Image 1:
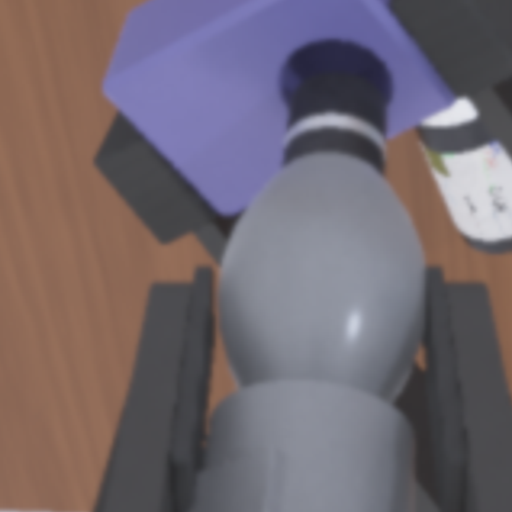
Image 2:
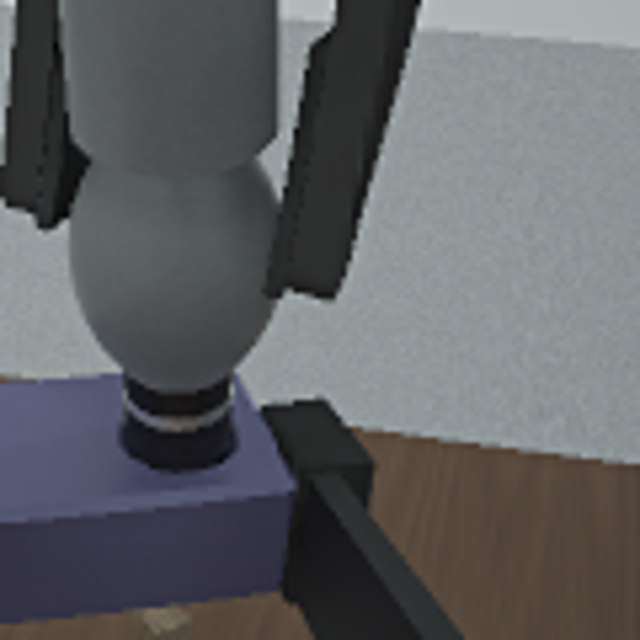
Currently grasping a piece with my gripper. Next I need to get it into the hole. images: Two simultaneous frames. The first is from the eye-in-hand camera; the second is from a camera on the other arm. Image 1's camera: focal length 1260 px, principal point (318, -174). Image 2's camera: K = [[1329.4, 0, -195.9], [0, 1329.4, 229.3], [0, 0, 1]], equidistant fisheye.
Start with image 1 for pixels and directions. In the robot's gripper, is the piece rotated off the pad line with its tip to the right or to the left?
Right
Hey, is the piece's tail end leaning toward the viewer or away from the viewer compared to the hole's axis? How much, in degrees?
Away, 10 deg
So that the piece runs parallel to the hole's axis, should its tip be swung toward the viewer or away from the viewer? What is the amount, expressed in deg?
Away, 10 deg
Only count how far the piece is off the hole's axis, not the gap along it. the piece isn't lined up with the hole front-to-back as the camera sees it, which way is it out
back, away from the camera
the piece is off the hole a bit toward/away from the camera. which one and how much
away, 1.9 mm
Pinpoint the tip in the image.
(339, 103)
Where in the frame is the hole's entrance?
(335, 85)
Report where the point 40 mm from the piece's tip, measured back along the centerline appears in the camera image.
(312, 421)
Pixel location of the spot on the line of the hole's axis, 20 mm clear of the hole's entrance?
(322, 203)
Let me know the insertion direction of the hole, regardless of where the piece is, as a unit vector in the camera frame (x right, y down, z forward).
[0.08, -0.47, 0.88]
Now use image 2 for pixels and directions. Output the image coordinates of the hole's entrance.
(178, 434)
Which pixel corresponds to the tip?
(177, 436)
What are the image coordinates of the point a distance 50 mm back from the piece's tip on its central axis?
(171, 37)
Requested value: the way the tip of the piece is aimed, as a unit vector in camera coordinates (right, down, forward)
[0.17, 0.82, 0.55]
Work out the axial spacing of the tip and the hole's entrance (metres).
0.0011 m
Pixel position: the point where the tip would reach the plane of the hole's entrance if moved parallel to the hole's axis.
(177, 444)
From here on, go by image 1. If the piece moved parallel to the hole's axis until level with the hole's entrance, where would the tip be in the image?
(339, 98)
